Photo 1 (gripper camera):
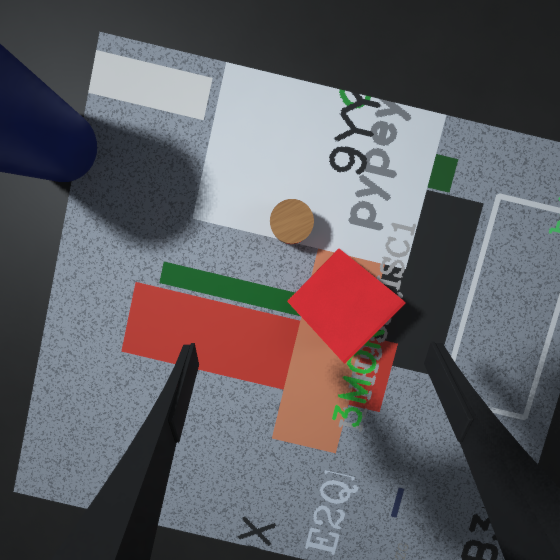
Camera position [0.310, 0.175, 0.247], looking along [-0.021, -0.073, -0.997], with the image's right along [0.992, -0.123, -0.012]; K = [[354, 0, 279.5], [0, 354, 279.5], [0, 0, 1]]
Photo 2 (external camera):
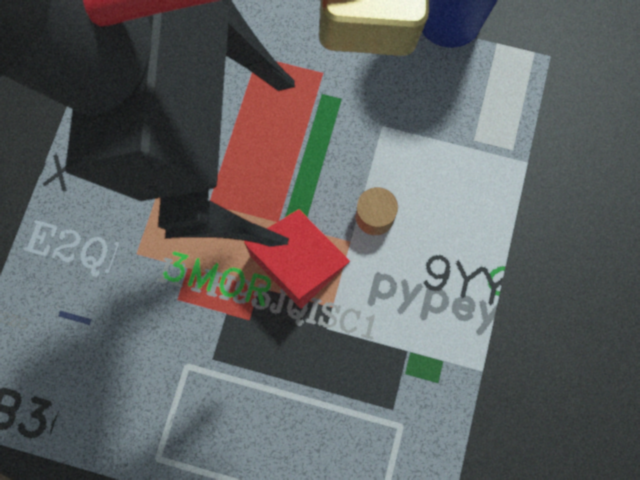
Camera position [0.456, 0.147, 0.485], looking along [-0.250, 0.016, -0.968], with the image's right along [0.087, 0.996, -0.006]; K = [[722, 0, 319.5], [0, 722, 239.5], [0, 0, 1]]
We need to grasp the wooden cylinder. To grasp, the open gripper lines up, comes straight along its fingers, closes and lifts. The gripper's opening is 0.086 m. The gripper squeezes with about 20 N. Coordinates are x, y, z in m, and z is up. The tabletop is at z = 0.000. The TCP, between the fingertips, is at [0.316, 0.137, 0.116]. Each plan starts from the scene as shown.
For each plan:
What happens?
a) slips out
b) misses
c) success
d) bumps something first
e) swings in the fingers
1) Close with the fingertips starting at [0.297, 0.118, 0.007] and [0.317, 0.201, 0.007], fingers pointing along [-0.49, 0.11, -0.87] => d
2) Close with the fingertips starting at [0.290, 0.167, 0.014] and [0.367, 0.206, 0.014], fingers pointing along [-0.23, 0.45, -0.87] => a
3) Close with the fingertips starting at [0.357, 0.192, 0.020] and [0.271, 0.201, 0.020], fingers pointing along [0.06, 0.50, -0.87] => c
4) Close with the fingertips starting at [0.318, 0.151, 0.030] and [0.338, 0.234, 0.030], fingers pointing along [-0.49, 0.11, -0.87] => b
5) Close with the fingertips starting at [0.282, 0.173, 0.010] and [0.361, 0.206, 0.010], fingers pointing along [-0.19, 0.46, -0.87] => c
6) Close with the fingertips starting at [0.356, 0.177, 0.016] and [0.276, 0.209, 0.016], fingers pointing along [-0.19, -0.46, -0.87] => c
